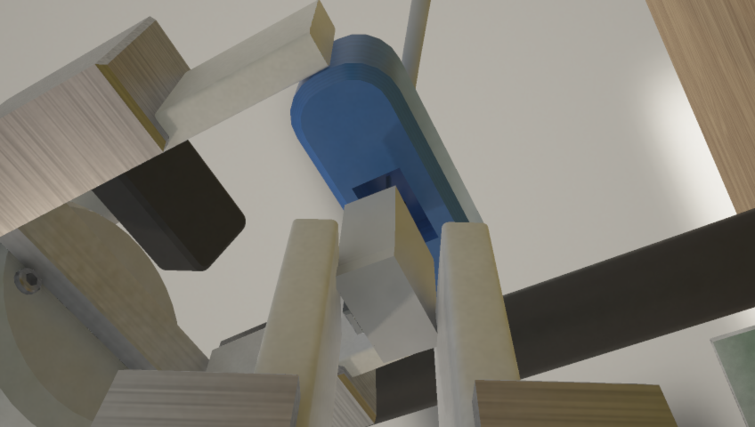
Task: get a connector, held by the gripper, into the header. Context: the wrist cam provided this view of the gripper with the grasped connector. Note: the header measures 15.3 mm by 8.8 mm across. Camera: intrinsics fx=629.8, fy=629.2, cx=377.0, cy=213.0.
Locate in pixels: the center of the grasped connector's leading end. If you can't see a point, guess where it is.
(390, 231)
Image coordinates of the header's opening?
(396, 213)
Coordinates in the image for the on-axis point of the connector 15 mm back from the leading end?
(388, 293)
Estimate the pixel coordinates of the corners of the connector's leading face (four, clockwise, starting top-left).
(344, 203), (395, 184), (433, 258), (385, 274)
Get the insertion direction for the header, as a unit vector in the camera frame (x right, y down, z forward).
[0.03, -0.54, 0.84]
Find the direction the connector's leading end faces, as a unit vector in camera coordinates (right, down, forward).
[0.03, -0.54, 0.84]
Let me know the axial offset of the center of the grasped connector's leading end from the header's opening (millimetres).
7.7 mm
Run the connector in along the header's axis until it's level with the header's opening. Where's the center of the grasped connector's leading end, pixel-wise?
(390, 205)
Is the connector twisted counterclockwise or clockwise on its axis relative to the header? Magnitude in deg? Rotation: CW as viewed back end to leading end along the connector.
clockwise, 2°
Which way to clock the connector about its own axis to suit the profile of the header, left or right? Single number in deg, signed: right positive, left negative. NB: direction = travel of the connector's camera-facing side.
-2
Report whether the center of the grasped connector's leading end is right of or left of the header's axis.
left
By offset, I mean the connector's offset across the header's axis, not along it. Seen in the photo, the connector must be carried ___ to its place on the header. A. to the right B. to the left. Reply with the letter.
A
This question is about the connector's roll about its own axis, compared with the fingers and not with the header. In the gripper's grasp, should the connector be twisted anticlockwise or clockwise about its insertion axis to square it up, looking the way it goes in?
Clockwise
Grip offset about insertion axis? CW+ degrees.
-25°
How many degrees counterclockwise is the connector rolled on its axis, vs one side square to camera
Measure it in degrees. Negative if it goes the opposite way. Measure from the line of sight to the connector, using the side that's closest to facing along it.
25
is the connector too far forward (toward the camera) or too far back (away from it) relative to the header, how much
too far forward, 1.6 mm
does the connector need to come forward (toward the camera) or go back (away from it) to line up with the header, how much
back, 1.6 mm
